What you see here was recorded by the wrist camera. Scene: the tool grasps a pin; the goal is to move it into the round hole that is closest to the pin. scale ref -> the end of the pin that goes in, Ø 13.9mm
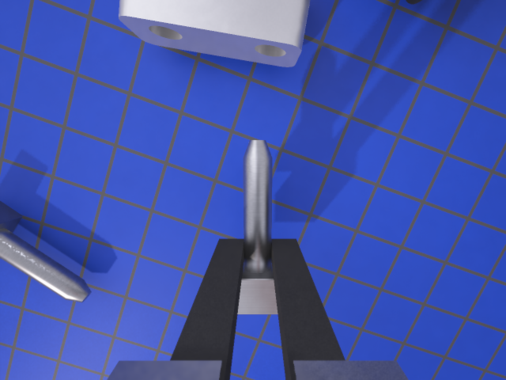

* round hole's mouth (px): (270, 51)
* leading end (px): (257, 140)
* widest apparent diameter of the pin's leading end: 16 px
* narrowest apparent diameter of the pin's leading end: 0 px
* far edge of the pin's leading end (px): (257, 140)
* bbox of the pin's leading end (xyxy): [249, 139, 265, 140]
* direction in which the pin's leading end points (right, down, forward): [0.00, -0.98, -0.18]
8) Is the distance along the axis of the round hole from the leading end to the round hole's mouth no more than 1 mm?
no
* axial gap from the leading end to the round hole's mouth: 40.7 mm
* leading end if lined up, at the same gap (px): (256, 139)
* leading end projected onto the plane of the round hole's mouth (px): (272, 46)
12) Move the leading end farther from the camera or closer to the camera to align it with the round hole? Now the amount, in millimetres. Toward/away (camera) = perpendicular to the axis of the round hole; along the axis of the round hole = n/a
farther, 5.7 mm
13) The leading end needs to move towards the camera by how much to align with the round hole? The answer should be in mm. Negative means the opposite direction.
-5.7
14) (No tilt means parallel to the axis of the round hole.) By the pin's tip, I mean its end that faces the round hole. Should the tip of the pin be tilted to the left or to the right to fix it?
The tip should be tilted to the right.
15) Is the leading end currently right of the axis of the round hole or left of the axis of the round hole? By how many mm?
right, 0.7 mm
